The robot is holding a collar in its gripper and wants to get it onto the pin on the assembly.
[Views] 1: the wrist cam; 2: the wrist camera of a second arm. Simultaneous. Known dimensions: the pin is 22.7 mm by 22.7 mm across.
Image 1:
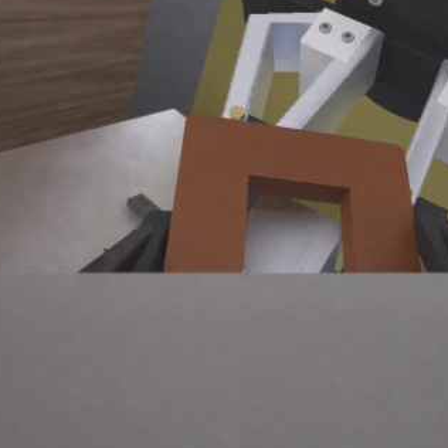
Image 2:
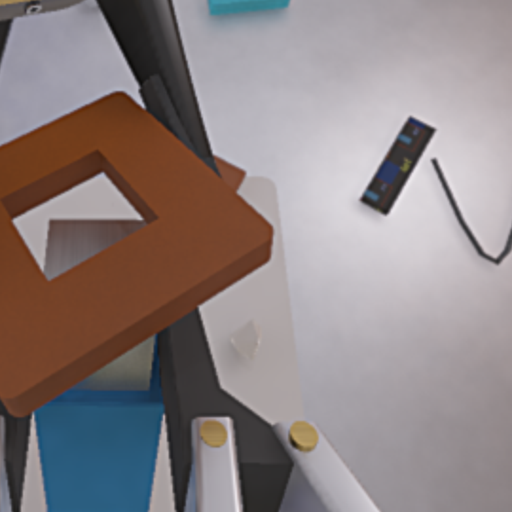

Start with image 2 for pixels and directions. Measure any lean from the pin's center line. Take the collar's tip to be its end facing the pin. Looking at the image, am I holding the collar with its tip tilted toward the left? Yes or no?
No
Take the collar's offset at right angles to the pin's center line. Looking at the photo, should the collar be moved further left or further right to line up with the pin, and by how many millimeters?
Further right, 3.5 mm
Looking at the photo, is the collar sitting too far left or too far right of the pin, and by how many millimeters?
Too far left, 3.5 mm
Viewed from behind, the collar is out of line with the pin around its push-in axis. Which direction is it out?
Counterclockwise
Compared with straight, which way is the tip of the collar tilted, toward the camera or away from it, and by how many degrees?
Away from the camera, 5°
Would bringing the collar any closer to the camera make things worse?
No
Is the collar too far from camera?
Yes
